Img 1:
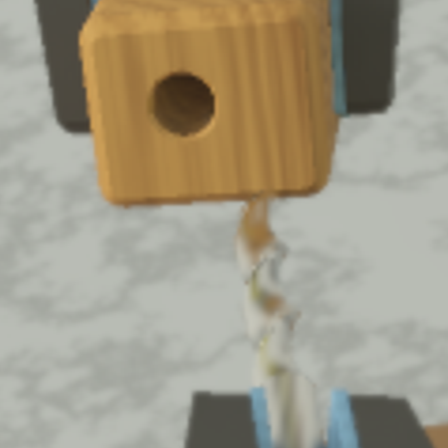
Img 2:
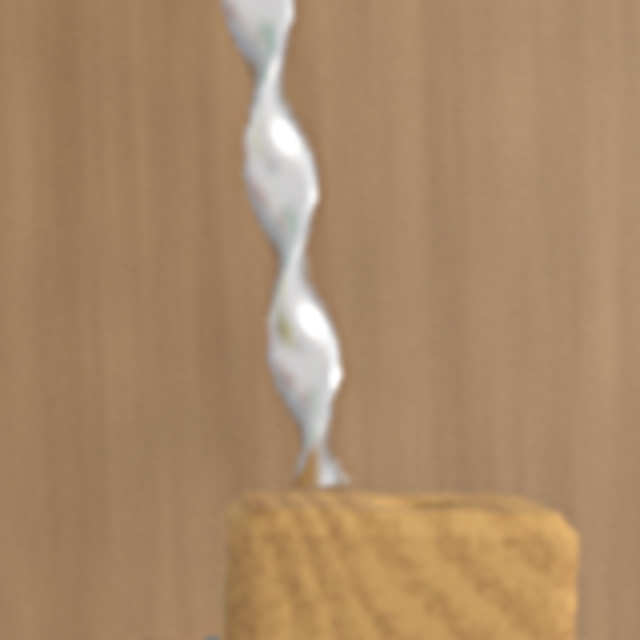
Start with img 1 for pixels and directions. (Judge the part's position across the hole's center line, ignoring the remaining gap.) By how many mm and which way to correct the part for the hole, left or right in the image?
10 mm left
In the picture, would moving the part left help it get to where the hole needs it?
Yes
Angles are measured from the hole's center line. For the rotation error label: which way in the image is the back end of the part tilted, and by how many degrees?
Right, 9°
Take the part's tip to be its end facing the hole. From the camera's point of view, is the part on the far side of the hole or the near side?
The far side
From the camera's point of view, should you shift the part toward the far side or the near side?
The near side
